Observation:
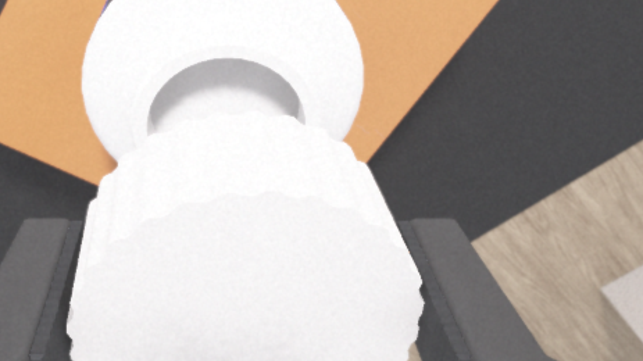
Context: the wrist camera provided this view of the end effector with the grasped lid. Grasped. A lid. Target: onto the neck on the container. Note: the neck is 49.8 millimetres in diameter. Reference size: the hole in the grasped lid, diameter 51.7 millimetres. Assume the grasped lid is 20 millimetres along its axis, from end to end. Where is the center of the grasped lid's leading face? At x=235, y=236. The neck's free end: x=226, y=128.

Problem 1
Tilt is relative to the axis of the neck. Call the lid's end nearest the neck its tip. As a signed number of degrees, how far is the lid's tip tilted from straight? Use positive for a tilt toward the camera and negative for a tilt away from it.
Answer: +1.8°
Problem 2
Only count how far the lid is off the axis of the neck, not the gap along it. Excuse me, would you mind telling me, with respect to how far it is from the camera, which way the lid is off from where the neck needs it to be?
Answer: Too near the camera
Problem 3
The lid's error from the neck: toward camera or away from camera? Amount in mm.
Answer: Toward camera, 1.2 mm.
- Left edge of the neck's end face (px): x=133, y=135
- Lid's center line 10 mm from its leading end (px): x=241, y=280
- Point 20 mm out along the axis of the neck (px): x=230, y=180
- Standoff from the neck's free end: 37.5 mm
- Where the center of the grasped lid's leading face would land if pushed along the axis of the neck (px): x=226, y=124
